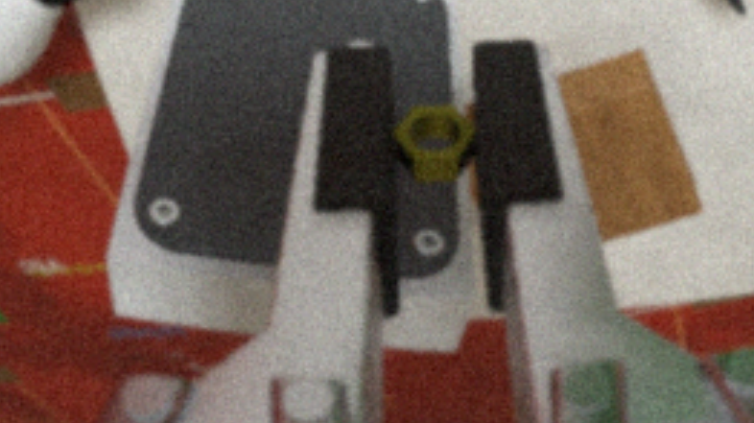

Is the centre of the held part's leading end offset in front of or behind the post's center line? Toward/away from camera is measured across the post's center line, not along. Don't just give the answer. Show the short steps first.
Leading end at (435, 156), post at (362, 53)
Gap along the axis ≈ 8.9 mm
Pushed straight on, it lands at (424, 194)
Its miss has a component of 123.6 px toward the viewer
Scale that way ≈ 4.85 px/mm
Offset = 123.6 / 4.85 = 25.5 mm
Answer: In front

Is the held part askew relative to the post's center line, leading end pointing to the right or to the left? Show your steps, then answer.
Leading end at (435, 156)
10 mm back along its center line: (434, 106)
If it were straight, that would be at (449, 109)
The difference has a component of 15.1 px to the left
At about 7.71 px/mm, that's 15.1 / 7.71 = 2.0 mm
Its tail end leans asin(2.0 / 10) = 12° that way, so its leading end points to the right
Answer: Right

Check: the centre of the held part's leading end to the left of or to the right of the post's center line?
Right
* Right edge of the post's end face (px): (379, 57)
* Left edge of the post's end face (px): (344, 49)
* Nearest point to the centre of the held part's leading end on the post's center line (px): (369, 13)
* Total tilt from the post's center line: 11°
